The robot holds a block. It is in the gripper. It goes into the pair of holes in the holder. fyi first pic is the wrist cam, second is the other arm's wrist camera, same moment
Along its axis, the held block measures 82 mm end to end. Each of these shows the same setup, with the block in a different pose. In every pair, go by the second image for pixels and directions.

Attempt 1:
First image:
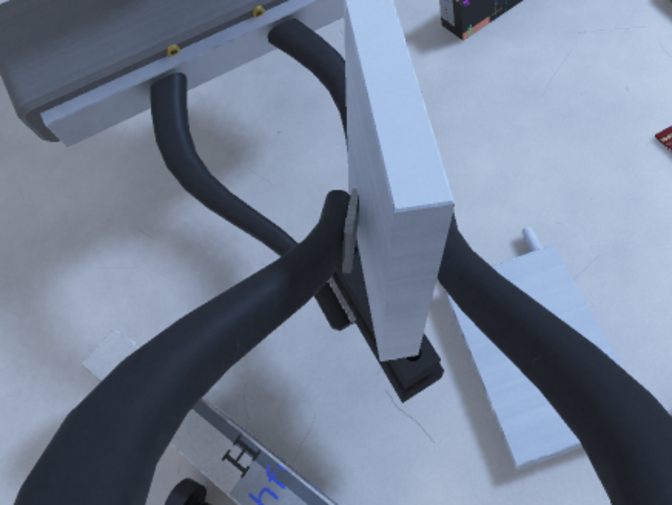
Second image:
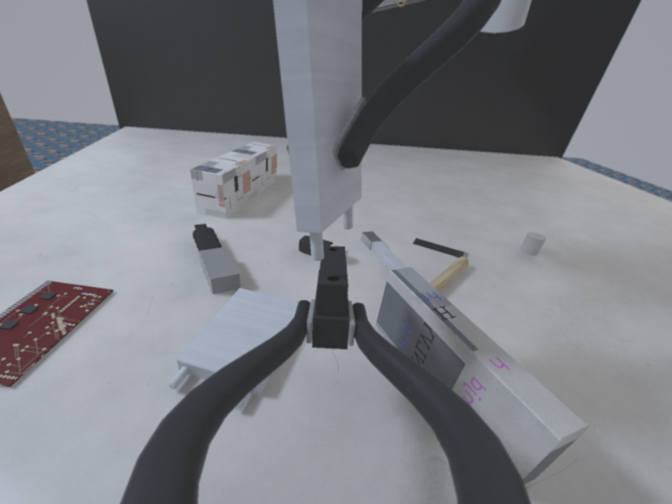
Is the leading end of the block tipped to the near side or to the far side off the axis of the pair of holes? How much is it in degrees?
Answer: far side, 5 degrees
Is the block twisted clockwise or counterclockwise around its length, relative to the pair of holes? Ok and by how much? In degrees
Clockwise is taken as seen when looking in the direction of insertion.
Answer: clockwise, 21 degrees
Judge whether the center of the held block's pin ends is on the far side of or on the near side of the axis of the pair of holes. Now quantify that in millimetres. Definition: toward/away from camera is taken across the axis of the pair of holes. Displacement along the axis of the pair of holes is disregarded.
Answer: 0 mm
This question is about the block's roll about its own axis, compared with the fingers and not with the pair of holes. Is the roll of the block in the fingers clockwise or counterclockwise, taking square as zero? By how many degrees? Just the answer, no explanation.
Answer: counterclockwise, 14 degrees
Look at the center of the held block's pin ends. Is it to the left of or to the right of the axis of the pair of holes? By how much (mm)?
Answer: 0 mm
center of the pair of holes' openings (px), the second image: x=333, y=262
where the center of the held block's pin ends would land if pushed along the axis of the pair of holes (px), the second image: x=333, y=262
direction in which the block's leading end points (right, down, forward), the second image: [0.06, 0.86, 0.50]

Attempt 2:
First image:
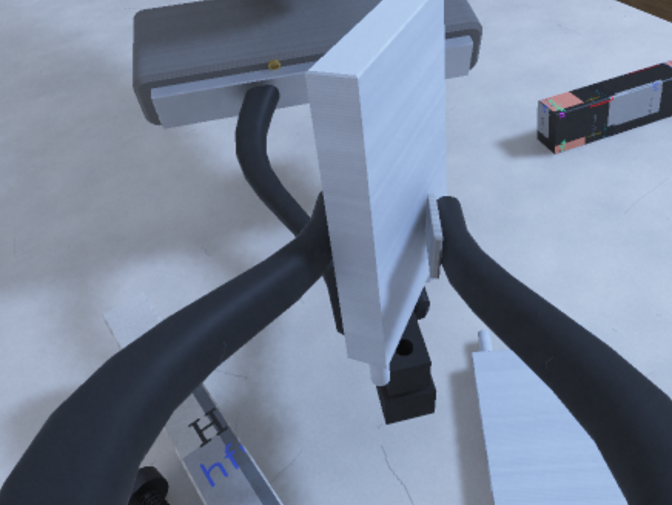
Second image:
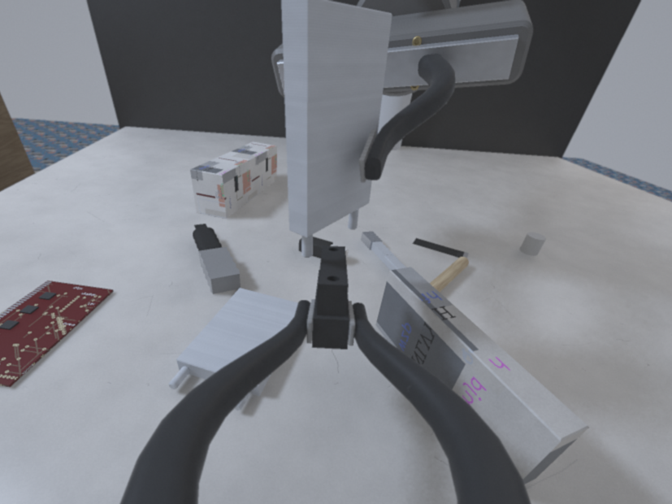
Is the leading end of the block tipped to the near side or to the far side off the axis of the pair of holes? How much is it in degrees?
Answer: far side, 11 degrees
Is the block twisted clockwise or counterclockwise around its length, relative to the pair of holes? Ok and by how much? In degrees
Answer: clockwise, 35 degrees
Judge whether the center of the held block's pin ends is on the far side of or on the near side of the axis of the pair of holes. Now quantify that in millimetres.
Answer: far side, 14 mm
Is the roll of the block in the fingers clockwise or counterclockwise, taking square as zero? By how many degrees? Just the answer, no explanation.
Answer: clockwise, 19 degrees
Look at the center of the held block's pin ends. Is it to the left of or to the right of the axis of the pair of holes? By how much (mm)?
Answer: left, 1 mm
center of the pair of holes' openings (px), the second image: x=333, y=262
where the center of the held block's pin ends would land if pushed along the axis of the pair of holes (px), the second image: x=331, y=251
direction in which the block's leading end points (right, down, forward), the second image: [-0.03, 0.80, 0.60]
